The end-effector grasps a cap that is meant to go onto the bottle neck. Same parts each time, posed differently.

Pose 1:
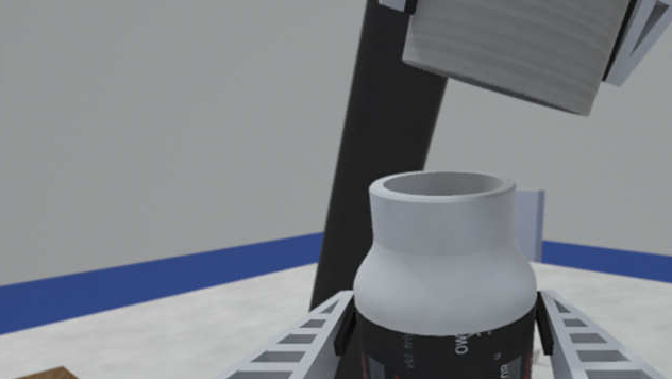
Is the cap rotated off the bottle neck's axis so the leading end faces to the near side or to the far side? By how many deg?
1.8° to the near side

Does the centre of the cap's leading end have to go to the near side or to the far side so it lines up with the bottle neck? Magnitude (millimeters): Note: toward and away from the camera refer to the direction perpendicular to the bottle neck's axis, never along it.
10.7 mm to the far side

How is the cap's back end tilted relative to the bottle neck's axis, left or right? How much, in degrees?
15.6° right
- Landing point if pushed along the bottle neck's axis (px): (494, 190)

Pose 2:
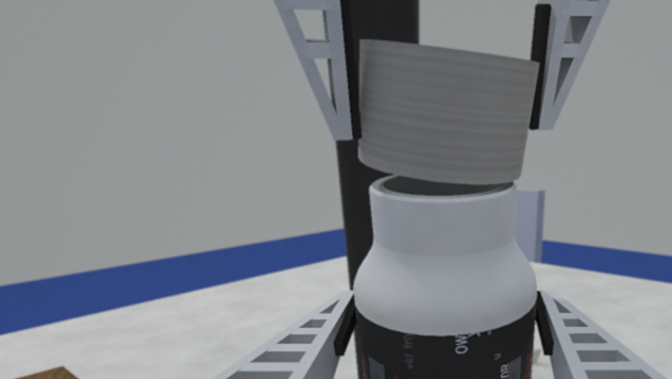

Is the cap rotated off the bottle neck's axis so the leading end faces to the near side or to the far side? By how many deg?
1.2° to the far side

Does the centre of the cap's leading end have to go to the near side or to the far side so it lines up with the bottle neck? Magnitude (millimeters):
3.4 mm to the near side

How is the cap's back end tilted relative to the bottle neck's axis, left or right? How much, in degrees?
6.9° right
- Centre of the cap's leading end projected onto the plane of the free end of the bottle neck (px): (441, 180)

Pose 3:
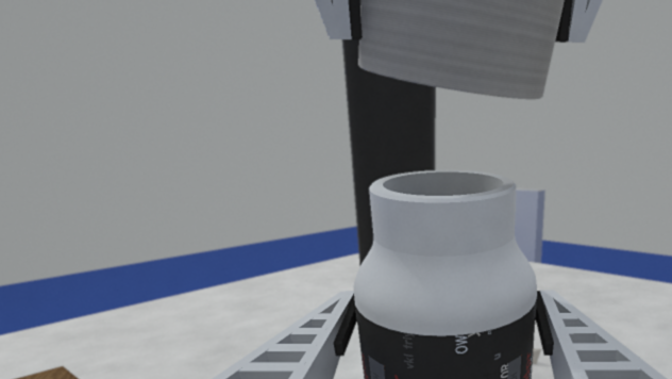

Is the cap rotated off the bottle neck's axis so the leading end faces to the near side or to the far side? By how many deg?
4.3° to the far side

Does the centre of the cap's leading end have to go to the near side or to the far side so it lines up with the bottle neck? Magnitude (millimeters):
4.6 mm to the far side

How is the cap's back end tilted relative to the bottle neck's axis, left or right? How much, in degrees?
9.2° right
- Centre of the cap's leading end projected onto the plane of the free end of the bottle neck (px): (453, 185)
